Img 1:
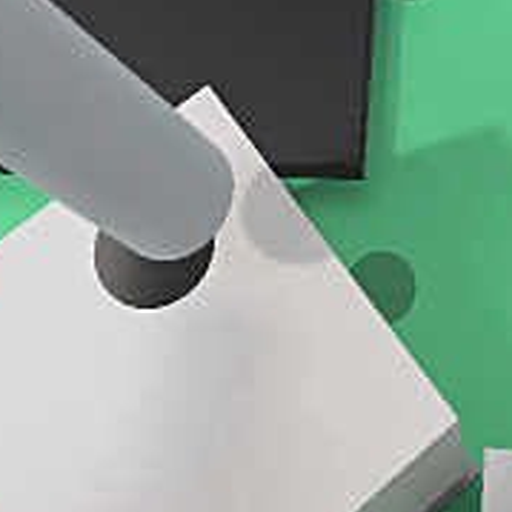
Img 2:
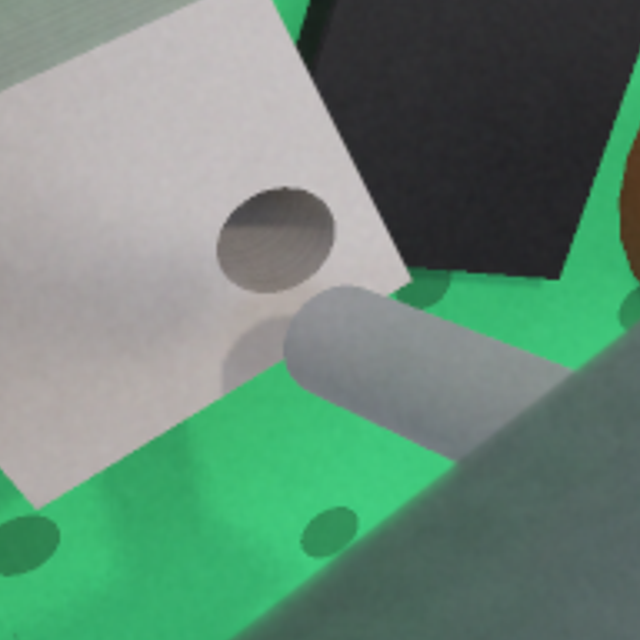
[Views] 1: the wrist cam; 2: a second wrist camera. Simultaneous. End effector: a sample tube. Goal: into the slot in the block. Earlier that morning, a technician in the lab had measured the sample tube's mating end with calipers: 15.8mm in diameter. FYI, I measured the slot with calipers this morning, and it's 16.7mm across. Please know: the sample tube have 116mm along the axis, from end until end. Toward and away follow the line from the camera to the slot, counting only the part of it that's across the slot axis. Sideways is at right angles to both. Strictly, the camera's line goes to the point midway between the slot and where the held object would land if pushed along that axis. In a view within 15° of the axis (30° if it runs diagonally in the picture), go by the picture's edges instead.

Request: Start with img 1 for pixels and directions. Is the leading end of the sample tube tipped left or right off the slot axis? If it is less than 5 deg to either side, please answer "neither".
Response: right
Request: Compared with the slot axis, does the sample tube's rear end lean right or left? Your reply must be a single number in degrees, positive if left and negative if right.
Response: 12.0
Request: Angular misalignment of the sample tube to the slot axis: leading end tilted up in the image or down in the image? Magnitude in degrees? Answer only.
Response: down, 1.0 deg
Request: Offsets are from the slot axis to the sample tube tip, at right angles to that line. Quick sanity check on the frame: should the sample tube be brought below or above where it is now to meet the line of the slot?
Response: Below
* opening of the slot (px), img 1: [154, 245]
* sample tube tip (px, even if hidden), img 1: [177, 198]
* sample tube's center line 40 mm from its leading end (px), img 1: [35, 91]
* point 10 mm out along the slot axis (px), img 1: [140, 226]
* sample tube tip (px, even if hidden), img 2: [336, 339]
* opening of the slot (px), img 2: [277, 240]
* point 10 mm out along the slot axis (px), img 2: [310, 269]
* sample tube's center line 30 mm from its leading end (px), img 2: [464, 395]
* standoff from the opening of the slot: 19 mm
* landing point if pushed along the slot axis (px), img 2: [273, 282]
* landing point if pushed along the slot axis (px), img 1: [202, 236]
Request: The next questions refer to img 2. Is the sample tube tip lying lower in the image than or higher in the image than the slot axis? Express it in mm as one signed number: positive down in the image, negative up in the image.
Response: 5
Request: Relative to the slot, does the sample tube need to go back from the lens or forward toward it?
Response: Forward toward the lens, 5 mm.
